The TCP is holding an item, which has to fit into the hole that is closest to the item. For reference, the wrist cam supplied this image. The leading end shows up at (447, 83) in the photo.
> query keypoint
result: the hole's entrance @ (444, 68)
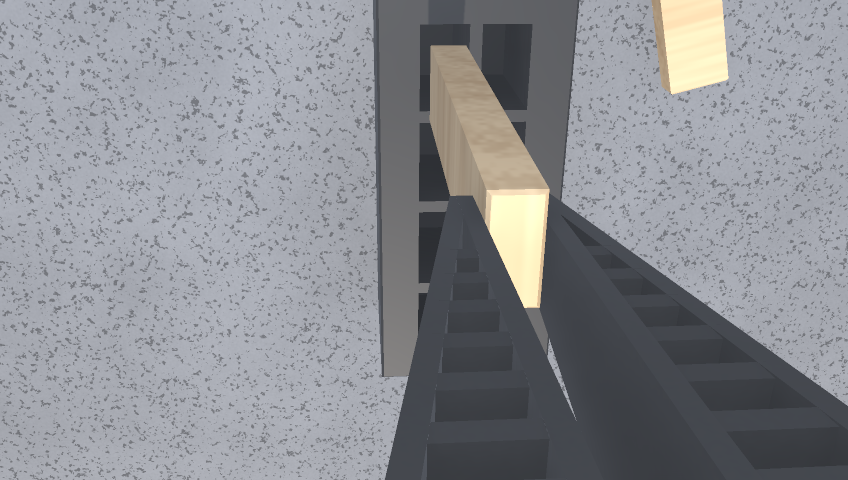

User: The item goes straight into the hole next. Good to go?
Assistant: Yes. It's lined up and straight, so push it straight in.
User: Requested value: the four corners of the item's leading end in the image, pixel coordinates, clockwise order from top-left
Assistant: (432, 47), (463, 47), (461, 116), (431, 117)
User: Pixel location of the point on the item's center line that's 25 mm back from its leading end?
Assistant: (459, 114)
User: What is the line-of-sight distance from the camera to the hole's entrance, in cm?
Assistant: 19.6 cm
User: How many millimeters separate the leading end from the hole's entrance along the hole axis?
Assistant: Hard to tell from nearly end-on: probably 2 to 23 mm. A look from the side would help.
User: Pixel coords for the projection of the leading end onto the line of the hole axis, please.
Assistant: (449, 81)
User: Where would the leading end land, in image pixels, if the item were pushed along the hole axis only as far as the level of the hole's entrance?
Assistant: (442, 70)
